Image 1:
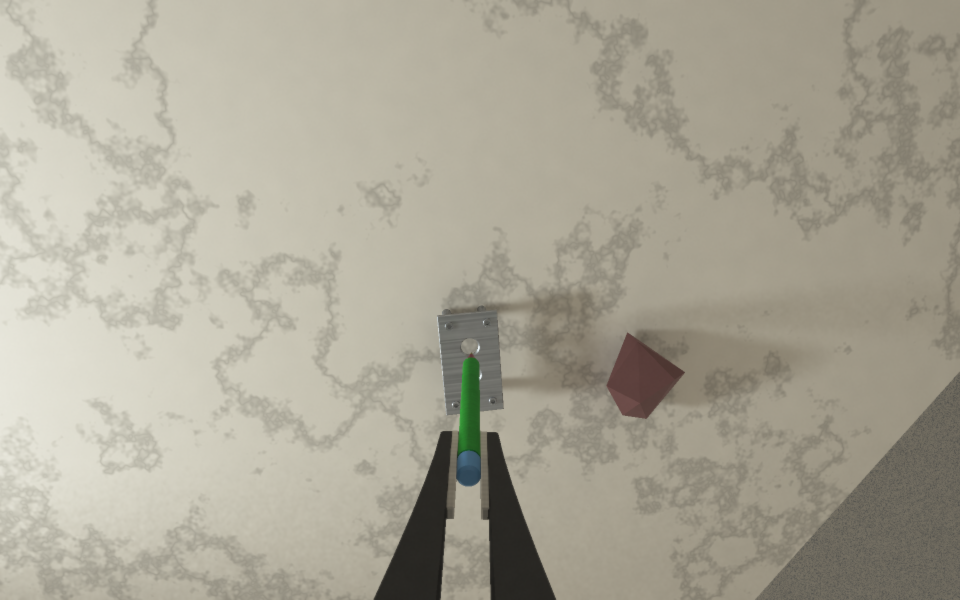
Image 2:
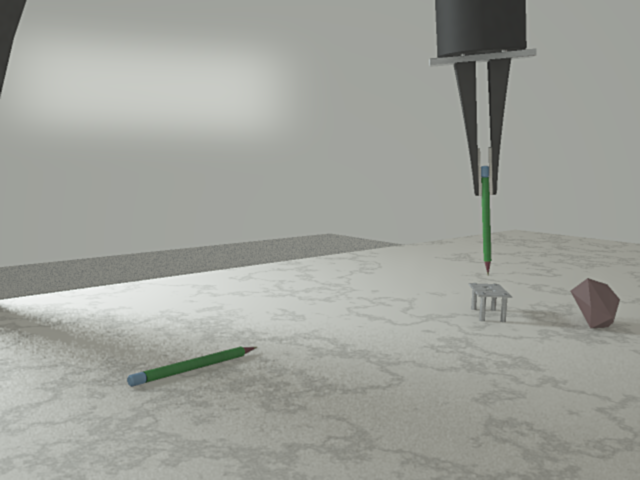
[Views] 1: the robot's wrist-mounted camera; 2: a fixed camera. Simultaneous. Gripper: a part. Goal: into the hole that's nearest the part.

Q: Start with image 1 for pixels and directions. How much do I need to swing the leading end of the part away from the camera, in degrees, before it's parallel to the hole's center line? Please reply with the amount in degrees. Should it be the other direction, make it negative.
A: 2
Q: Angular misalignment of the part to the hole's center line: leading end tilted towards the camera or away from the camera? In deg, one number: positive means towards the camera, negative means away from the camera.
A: 2
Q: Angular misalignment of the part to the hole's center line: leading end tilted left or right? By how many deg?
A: Right, 6 deg
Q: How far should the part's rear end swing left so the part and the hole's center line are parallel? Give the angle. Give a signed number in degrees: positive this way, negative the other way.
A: -6
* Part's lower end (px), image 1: x=471, y=353
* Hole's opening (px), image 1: x=469, y=347
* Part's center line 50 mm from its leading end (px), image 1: x=470, y=399
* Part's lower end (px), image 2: x=488, y=275
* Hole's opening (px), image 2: x=487, y=287
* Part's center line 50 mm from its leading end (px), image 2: x=486, y=223
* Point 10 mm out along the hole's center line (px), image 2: x=488, y=276
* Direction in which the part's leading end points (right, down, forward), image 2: [0.08, 0.98, 0.18]
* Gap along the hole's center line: 10.9 mm
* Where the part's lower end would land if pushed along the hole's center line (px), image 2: x=487, y=287
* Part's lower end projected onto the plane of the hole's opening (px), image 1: x=469, y=346
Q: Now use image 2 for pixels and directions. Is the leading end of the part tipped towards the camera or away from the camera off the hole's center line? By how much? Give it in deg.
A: Away, 4 deg
